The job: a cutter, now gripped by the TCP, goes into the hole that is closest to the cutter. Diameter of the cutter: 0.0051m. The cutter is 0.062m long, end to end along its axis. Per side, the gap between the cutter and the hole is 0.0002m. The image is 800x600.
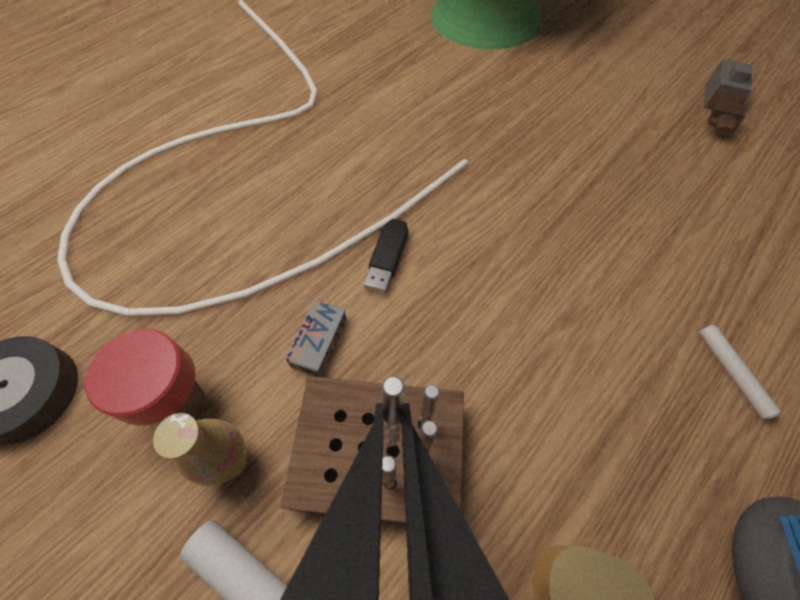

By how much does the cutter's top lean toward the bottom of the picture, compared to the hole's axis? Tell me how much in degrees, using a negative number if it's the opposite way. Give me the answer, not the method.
0
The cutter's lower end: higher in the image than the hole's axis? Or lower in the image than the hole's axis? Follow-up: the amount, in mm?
Lower, 1.3 mm
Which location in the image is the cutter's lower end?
(392, 441)
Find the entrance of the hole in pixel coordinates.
(393, 450)
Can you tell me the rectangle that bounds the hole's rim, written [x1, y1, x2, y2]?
[386, 443, 399, 458]
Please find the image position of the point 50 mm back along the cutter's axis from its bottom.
(392, 401)
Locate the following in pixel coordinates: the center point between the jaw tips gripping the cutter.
(392, 413)
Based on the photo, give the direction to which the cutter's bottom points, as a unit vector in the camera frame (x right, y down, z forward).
[-0.01, 0.49, 0.87]
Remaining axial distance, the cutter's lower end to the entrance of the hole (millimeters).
Hard to tell when looking along the axis: roughly 10 to 30 mm. A look from the side would settle it.
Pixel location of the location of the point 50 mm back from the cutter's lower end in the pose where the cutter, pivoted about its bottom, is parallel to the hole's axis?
(390, 402)
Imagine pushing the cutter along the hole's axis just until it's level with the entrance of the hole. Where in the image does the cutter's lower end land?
(392, 454)
